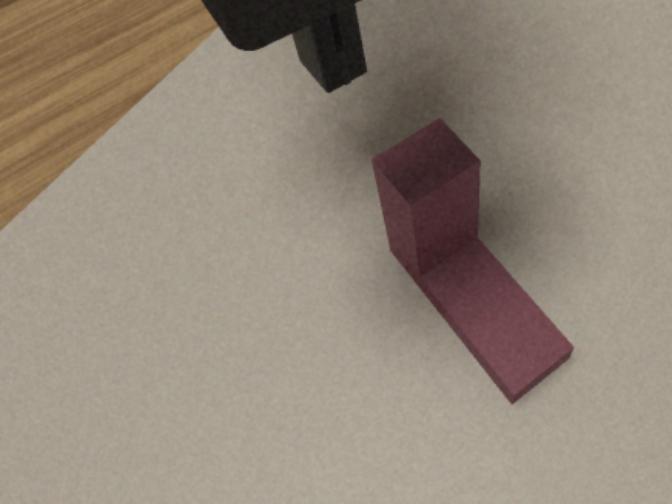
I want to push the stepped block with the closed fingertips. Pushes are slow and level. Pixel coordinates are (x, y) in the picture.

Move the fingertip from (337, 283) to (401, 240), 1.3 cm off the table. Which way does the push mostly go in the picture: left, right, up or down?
right

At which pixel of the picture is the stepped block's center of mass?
(451, 246)

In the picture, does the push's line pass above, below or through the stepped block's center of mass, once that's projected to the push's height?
Above it

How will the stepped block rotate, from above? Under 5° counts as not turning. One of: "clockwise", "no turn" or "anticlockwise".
clockwise
